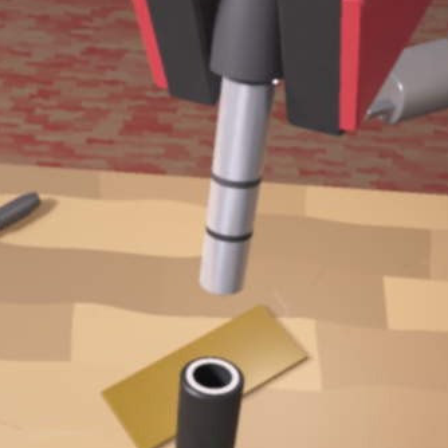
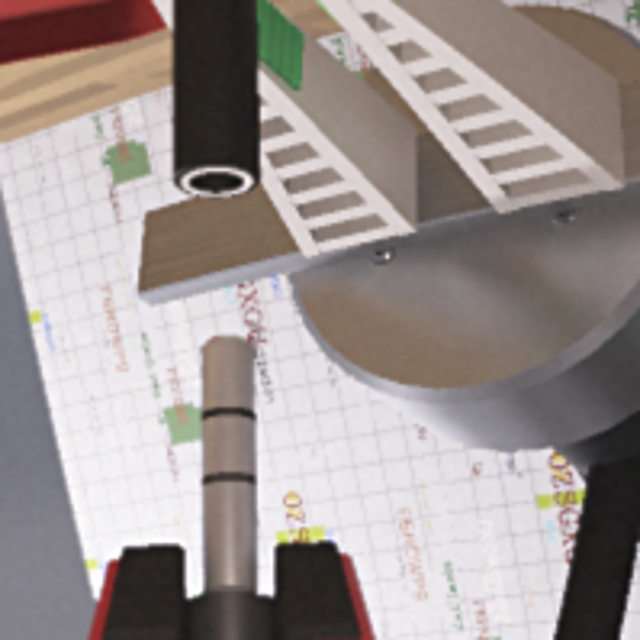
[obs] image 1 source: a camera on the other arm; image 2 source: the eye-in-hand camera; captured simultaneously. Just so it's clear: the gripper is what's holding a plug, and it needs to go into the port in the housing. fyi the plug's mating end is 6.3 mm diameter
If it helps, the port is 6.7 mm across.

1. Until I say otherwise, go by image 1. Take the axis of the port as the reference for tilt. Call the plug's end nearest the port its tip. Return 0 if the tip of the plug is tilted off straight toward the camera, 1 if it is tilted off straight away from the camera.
0
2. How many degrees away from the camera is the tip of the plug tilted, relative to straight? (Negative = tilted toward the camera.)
-4°
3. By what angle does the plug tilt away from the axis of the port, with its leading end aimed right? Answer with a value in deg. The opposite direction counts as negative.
-1
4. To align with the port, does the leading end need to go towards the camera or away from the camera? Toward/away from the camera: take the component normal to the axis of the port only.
away
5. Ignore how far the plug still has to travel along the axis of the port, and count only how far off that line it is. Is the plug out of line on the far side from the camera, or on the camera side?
On the camera side, 2.5 mm.
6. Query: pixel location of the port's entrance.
(212, 375)
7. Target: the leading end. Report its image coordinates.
(221, 288)
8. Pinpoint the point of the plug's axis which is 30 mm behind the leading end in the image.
(251, 70)
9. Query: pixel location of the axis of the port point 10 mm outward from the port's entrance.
(217, 327)
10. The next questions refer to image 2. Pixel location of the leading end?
(227, 340)
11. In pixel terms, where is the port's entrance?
(216, 182)
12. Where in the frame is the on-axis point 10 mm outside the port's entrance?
(217, 261)
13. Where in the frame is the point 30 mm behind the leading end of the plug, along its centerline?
(230, 598)
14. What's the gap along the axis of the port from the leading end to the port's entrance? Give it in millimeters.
19.0 mm
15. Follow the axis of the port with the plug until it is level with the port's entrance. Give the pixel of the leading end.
(225, 189)
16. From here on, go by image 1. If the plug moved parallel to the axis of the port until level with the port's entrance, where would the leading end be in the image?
(210, 386)
